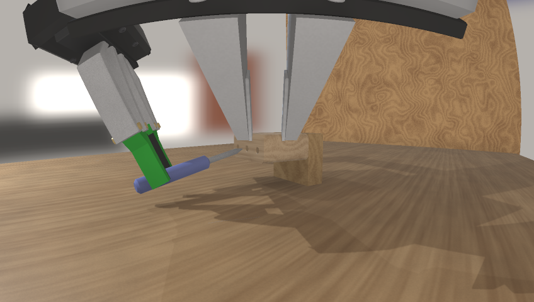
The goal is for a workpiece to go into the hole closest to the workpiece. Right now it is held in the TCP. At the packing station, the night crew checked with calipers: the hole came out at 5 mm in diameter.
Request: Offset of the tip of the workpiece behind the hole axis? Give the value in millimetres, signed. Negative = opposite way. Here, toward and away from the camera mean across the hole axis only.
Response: 0.6
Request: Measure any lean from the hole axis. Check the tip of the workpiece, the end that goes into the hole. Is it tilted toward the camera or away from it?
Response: Away from it
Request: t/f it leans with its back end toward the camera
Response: true
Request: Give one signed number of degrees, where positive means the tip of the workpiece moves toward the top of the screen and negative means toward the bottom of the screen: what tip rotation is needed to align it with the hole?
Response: -13
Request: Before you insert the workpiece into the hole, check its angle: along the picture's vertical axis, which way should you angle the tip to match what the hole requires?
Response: Down
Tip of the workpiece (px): [242, 148]
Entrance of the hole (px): [246, 148]
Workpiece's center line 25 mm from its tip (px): [218, 157]
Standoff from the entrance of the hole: 4.0 mm
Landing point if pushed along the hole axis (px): [246, 148]
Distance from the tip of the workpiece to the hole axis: 0.6 mm
